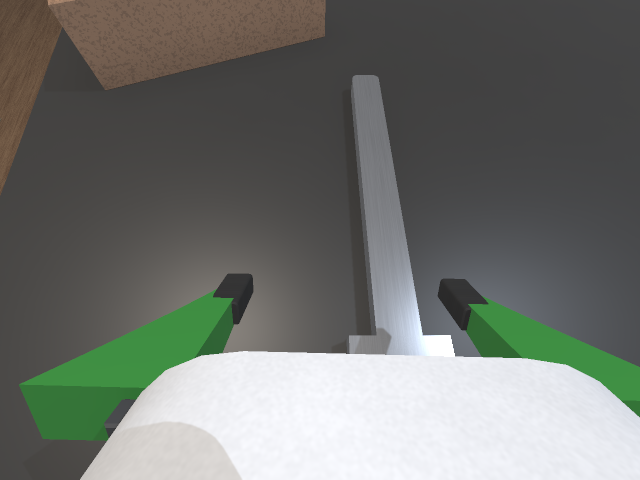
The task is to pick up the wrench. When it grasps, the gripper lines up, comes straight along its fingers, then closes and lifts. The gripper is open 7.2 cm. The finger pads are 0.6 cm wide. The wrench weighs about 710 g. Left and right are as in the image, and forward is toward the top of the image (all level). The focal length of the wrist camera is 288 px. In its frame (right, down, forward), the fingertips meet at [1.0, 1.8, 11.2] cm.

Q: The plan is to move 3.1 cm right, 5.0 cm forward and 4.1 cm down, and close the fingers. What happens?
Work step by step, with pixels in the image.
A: Open fingertips: [328, 230] and [448, 233]
Their height above the table: 1.0 cm
Way in: clear.
The fingers overlap it by 0.8 cm from their tips.
Width at the pads: 2.2 cm
Once gripped, the pads press on it head-on.
Weight: about 710 g
Center of mass: [381, 221]
The pads can hold that.
Answer: It's held firmly, and lifts cleanly.
